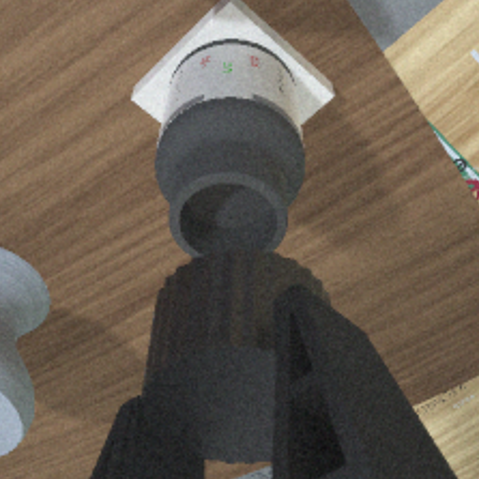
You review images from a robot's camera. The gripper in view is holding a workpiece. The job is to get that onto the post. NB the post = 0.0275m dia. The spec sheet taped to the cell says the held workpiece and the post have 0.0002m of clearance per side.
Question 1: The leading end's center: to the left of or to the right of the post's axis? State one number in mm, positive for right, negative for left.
3.5
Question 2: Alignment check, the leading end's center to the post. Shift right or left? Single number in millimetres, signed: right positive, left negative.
-3.5
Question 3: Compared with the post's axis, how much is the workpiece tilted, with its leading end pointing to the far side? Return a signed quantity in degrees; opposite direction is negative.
-1
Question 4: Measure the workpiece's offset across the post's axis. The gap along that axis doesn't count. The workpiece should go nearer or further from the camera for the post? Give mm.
Further, 7.0 mm.
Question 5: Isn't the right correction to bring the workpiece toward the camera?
No
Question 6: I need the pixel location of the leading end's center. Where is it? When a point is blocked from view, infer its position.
[243, 314]
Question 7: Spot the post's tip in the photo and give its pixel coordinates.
[228, 223]
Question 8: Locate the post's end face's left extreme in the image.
[170, 222]
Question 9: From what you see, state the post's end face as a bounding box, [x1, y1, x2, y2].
[170, 176, 285, 266]
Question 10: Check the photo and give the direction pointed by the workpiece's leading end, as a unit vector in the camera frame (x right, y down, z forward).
[0.03, -0.50, 0.87]
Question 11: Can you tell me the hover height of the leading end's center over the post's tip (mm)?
36.5
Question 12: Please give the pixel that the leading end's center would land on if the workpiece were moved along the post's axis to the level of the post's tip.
[244, 199]
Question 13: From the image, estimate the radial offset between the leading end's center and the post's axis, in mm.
7.8
